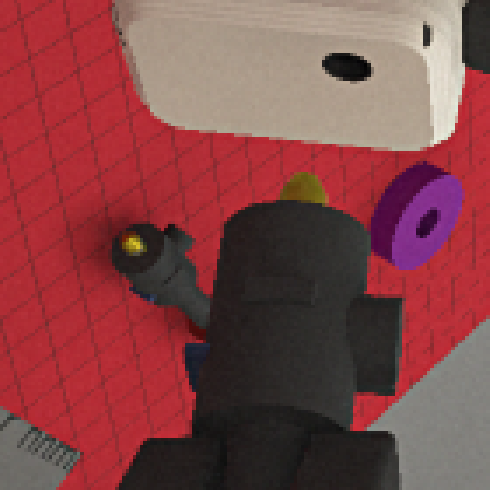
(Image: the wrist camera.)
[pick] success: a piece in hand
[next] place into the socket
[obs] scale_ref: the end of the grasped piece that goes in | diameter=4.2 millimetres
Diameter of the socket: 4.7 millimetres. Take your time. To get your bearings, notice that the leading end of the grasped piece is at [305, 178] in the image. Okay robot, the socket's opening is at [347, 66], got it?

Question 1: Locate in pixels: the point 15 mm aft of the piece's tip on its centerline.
[285, 328]

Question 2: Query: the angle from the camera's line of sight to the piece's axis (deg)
58

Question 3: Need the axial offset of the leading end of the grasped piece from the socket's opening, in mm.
10.9

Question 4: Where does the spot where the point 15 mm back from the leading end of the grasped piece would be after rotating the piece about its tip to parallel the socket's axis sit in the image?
[269, 328]

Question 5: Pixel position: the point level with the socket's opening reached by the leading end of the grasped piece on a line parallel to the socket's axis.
[329, 80]

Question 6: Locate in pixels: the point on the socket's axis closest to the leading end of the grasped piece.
[323, 166]

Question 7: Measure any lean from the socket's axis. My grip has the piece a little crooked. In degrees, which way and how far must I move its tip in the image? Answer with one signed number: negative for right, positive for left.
-5°

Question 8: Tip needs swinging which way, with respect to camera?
Toward the camera.

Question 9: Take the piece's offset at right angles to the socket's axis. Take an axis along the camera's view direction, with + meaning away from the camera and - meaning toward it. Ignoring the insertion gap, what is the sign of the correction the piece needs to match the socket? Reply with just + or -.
-

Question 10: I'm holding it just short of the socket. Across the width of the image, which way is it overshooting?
To the left.

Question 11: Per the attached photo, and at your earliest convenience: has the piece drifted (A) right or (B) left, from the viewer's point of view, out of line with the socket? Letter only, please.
B
